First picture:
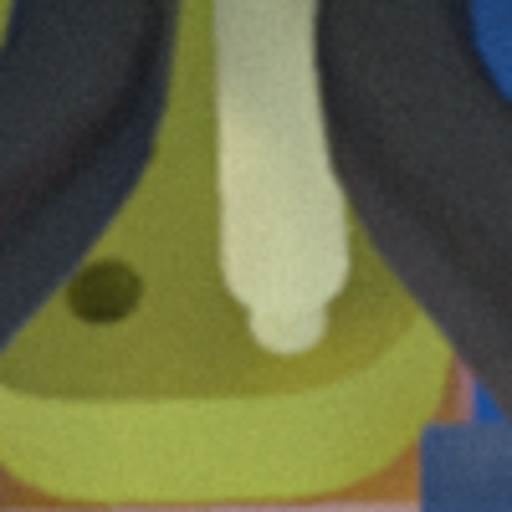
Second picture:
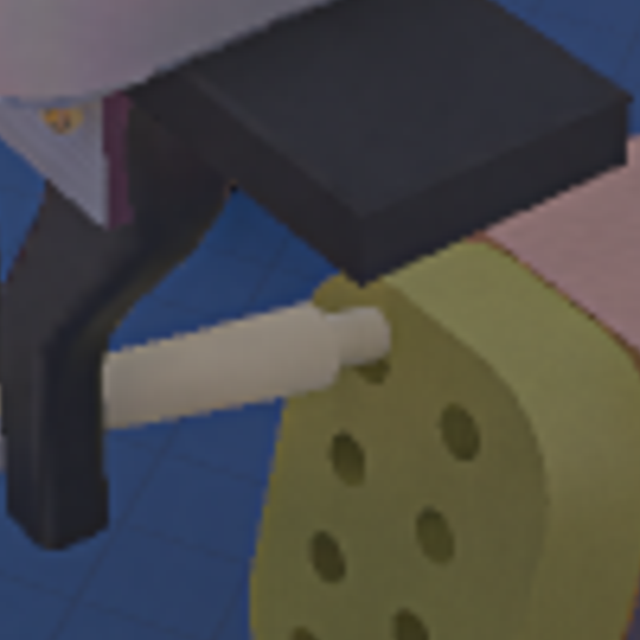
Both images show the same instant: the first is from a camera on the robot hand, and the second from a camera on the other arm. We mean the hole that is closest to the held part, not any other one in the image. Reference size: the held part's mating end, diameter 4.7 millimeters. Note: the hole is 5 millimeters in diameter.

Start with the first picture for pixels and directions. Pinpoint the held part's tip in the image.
[288, 322]
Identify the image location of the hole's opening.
[294, 286]
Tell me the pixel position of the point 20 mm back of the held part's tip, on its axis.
[278, 130]
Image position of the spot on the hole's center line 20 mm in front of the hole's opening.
[263, 93]
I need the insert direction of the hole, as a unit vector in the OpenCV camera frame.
[0.04, 0.62, 0.78]
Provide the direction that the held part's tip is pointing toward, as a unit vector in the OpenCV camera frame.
[-0.03, 0.62, 0.78]
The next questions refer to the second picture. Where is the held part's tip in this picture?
[374, 332]
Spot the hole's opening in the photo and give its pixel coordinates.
[370, 357]
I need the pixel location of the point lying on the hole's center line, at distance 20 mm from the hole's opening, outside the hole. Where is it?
[184, 409]
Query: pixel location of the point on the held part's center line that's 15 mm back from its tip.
[230, 365]
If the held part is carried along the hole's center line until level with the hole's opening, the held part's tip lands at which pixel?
[377, 331]
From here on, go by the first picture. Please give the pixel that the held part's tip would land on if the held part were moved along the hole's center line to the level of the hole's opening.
[289, 324]
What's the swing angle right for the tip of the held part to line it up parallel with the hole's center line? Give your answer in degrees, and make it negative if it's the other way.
3.5
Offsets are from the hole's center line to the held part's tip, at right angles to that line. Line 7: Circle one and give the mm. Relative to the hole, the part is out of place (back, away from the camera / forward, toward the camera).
Forward, toward the camera, 3 mm
